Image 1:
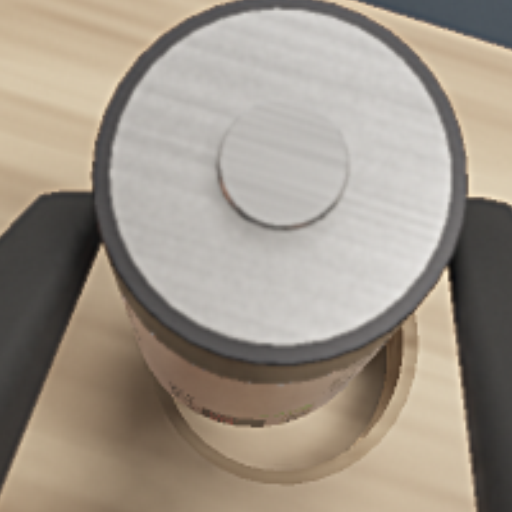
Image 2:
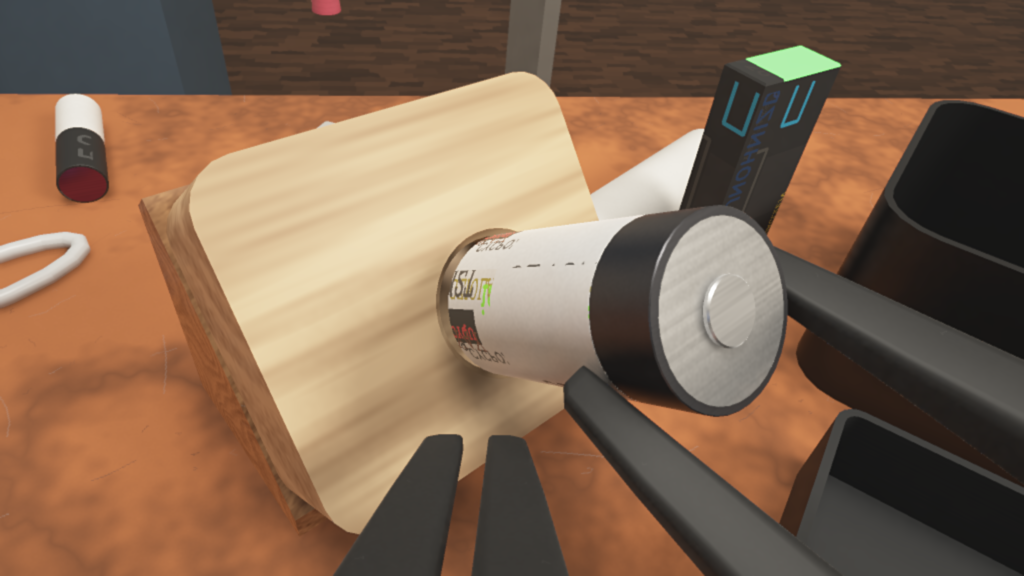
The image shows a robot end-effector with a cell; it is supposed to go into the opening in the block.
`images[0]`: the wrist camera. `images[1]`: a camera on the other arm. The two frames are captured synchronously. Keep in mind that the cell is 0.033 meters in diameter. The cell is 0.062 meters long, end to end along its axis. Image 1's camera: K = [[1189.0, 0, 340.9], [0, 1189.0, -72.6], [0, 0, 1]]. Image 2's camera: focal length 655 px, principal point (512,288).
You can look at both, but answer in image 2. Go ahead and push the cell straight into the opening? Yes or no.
No. Tilt the cell's tail end 2.4° up in the image, pivoting on its tip. Move the cell 5.8 mm away from the camera. Then guide it straight in.
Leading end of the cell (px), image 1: (256,293)
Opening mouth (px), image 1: (284,335)
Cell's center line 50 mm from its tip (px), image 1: (276,197)
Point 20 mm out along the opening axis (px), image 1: (299,306)
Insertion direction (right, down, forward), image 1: [-0.13, 0.48, 0.87]
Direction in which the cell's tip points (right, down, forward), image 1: [-0.10, 0.45, 0.89]
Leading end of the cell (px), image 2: (510,304)
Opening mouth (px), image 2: (503,302)
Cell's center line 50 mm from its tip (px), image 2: (672,309)
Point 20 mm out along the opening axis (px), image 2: (551,300)
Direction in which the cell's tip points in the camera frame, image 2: [-0.55, 0.00, 0.83]
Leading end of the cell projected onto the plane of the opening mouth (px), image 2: (483,305)
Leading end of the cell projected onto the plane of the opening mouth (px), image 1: (251,310)

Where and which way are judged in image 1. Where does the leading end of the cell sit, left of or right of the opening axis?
Left
